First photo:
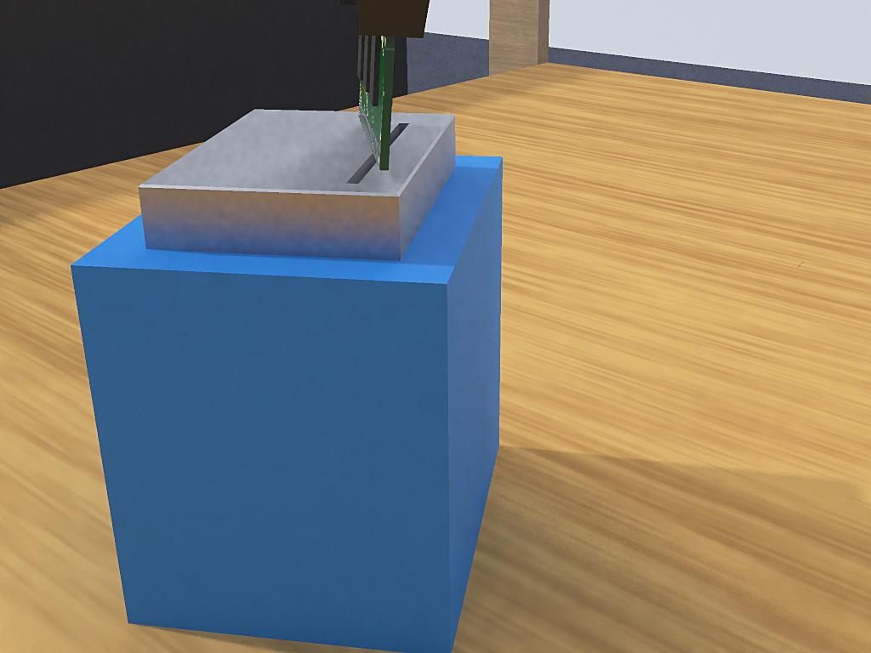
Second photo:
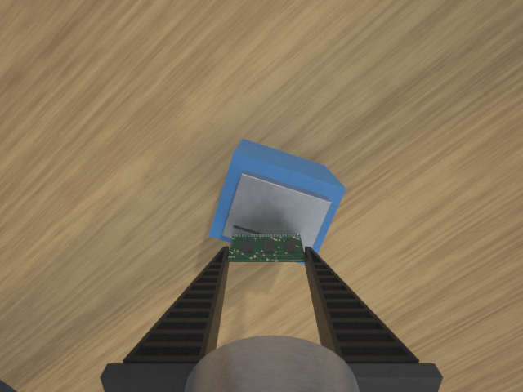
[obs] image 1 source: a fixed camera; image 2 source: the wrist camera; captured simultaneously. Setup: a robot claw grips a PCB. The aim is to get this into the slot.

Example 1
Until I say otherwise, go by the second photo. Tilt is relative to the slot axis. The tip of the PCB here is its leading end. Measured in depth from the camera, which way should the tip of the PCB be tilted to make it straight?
Away from the camera

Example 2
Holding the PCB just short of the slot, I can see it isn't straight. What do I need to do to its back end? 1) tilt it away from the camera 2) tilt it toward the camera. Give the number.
2

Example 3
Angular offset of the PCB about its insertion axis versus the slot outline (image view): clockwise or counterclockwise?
counterclockwise

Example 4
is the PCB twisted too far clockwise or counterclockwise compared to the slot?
counterclockwise

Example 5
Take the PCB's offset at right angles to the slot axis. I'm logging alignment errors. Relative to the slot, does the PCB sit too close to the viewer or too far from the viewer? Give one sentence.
It sits too close to the viewer.

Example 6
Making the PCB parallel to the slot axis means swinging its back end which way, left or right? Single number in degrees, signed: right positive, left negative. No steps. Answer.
-1

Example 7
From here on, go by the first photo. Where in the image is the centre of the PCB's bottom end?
(372, 141)

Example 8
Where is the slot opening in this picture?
(380, 150)

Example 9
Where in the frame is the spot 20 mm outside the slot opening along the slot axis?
(377, 47)

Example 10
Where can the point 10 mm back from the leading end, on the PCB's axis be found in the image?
(374, 91)

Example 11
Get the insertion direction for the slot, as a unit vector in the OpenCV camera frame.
[0.01, 0.92, 0.40]

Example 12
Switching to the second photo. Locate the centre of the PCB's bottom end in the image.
(266, 234)

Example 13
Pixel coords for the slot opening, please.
(265, 236)

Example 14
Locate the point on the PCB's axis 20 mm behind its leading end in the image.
(266, 250)

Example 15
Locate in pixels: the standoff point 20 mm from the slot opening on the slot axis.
(265, 249)

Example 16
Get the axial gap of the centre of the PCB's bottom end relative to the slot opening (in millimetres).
2 mm

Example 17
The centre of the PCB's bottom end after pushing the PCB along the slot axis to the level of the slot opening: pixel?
(266, 233)

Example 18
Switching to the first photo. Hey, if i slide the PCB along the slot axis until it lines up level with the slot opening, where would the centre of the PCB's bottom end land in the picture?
(372, 150)
